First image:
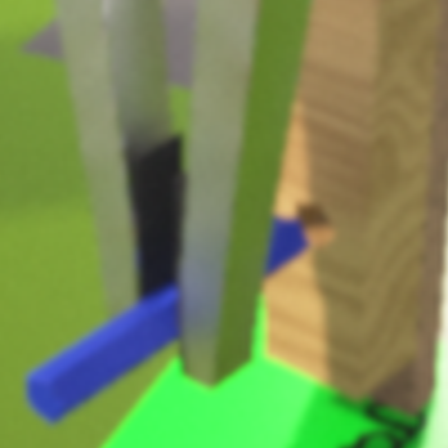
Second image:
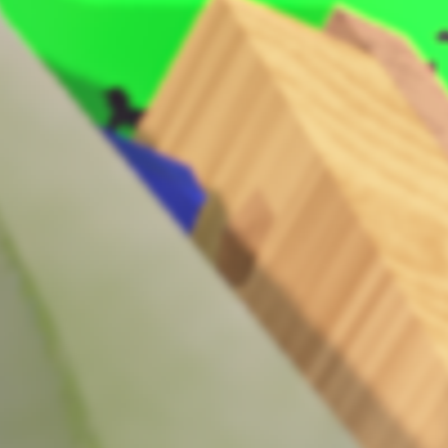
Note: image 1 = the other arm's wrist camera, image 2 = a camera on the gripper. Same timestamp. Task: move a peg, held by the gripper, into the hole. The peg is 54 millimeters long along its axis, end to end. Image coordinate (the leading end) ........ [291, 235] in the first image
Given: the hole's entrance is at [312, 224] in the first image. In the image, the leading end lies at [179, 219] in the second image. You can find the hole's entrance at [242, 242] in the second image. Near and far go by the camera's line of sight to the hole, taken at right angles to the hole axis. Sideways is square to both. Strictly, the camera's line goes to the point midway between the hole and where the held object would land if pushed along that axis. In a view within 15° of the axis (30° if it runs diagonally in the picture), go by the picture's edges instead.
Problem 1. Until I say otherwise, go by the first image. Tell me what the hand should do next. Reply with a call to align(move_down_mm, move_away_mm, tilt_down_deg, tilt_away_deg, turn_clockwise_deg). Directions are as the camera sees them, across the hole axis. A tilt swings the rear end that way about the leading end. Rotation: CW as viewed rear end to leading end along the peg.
align(0.5, 0.5, 0, 0, 0)
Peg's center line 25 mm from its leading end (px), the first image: [184, 306]
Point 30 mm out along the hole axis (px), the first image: [186, 308]
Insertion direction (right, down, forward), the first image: [0.61, -0.45, 0.65]
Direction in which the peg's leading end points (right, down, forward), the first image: [0.61, -0.45, 0.65]
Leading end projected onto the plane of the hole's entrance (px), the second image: [244, 246]
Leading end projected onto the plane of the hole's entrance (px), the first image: [312, 220]
